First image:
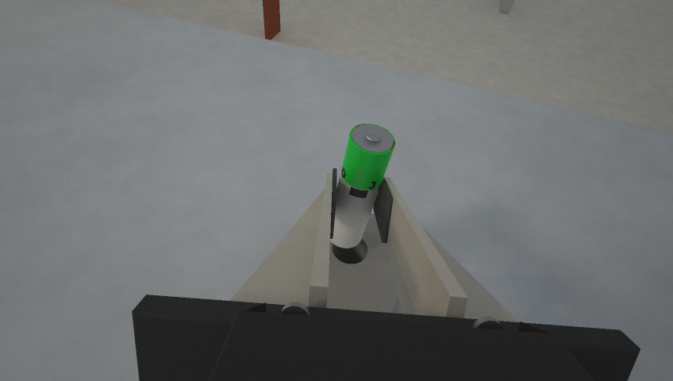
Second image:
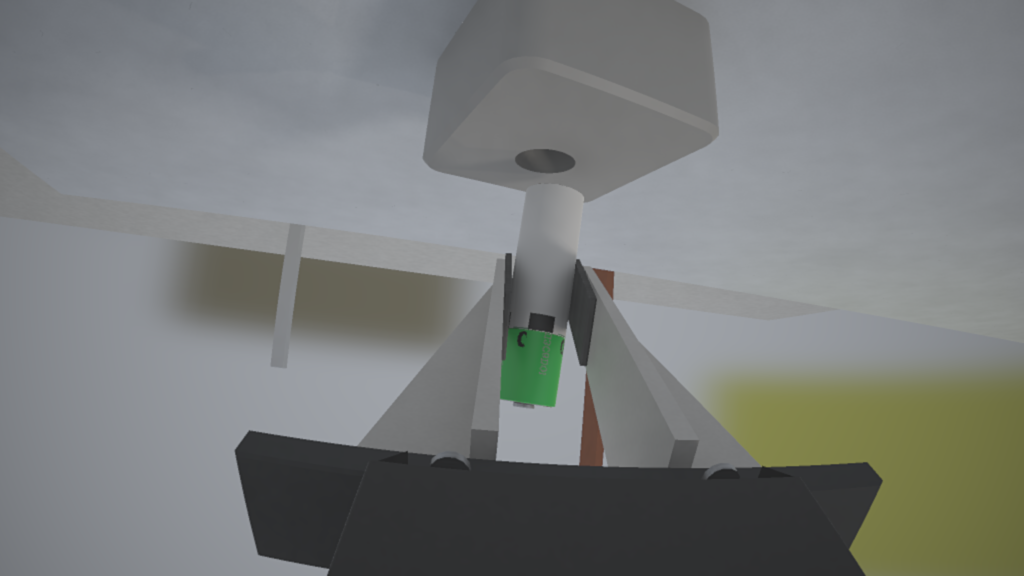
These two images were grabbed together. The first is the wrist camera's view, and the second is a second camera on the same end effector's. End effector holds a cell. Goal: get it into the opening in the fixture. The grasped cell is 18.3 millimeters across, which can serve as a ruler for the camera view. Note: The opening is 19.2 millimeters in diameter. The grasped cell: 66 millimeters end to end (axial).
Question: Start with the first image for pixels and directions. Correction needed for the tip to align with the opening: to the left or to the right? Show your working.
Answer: Tip at (344, 233), opening at (350, 248)
Gap along the axis ≈ 9.9 mm
Pushed straight in, it lands at (342, 244)
Its miss has a component of 7.7 px to the left
Scale that way ≈ 1.86 px/mm
Offset = 7.7 / 1.86 = 4.1 mm
=> right
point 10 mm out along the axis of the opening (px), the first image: (352, 237)
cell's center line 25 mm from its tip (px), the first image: (353, 203)
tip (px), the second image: (555, 194)
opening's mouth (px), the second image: (545, 161)
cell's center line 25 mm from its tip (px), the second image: (544, 270)
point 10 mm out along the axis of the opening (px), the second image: (543, 191)
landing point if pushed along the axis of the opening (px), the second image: (556, 165)

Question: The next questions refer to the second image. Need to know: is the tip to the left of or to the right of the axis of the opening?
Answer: right

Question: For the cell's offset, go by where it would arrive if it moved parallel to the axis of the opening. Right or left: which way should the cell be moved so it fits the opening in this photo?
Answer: left
